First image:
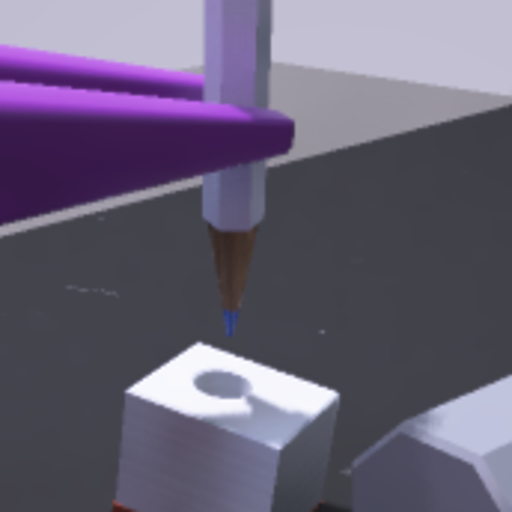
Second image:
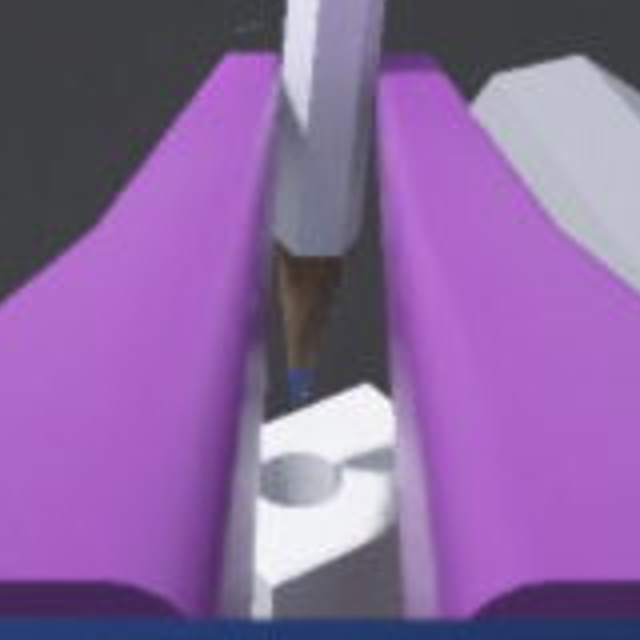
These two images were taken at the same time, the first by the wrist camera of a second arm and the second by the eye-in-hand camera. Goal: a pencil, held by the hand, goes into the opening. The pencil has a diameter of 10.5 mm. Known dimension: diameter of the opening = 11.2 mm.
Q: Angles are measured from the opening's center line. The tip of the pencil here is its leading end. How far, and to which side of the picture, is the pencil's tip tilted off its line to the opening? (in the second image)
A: 5° to the left
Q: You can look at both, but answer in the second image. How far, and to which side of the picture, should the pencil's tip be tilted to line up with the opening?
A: 5° to the right
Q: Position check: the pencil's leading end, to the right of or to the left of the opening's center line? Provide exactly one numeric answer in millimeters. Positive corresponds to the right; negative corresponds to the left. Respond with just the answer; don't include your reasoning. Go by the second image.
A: 0.0
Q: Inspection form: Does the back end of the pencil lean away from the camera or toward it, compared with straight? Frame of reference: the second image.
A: The back end leans 9° toward the camera.
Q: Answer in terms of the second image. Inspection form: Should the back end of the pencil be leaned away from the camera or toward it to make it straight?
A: The back end should be leaned 9° away from the camera.
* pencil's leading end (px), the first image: (230, 335)
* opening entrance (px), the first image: (223, 382)
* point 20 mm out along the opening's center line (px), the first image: (236, 285)
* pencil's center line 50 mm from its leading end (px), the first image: (236, 75)
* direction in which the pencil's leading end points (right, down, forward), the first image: [-0.07, 0.82, 0.57]
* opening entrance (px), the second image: (298, 476)
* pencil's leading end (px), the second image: (298, 402)
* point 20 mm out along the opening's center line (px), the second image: (297, 326)
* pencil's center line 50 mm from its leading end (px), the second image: (333, 34)
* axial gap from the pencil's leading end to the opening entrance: 10.0 mm
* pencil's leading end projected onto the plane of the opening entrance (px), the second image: (298, 475)
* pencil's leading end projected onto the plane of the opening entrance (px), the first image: (224, 382)
